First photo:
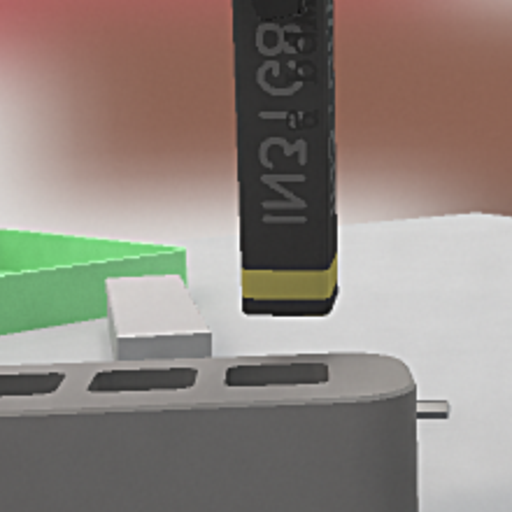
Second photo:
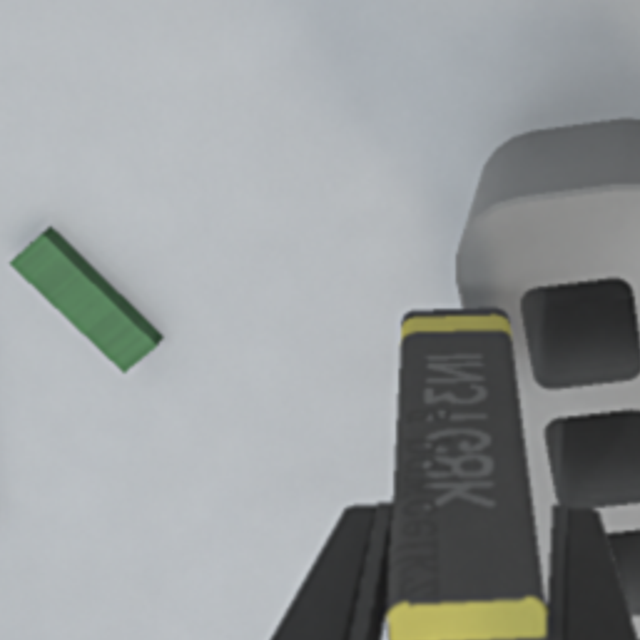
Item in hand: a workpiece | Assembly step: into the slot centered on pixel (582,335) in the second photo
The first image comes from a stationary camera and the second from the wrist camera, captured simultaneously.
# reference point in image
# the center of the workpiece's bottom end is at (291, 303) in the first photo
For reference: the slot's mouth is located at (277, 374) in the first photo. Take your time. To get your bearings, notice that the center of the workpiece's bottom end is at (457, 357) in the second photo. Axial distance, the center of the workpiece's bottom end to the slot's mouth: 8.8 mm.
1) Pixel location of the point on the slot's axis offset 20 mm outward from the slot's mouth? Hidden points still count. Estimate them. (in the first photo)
(273, 252)
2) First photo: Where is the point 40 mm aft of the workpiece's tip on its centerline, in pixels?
(285, 73)
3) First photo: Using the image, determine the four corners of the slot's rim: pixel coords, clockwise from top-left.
(227, 366), (326, 362), (330, 383), (223, 387)
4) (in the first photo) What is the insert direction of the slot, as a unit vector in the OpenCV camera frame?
[0.02, 0.99, 0.13]
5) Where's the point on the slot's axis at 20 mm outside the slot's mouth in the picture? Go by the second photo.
(577, 396)
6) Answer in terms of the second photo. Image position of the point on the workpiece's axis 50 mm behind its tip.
(464, 541)
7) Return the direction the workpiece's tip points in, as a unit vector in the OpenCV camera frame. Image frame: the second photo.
[-0.10, -0.47, 0.88]
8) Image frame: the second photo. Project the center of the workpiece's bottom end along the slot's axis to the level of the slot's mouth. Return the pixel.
(463, 332)
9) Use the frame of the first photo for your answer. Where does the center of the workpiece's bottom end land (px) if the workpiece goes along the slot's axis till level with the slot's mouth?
(292, 353)
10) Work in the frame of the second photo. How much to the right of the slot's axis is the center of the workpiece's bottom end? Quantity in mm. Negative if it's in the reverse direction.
-17.2
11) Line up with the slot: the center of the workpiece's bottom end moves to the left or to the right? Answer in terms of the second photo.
Right
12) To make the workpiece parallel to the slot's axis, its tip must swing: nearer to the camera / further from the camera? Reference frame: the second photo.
Nearer
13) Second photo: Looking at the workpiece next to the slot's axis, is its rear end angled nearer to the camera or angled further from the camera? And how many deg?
Nearer, 3 degrees
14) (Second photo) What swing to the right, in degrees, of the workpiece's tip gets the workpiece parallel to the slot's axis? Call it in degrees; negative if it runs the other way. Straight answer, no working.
7
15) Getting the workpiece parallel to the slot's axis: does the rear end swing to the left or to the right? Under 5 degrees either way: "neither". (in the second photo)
Left
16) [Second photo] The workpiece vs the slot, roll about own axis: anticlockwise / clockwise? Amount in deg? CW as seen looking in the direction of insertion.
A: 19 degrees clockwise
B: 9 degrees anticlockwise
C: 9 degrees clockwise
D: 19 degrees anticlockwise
C
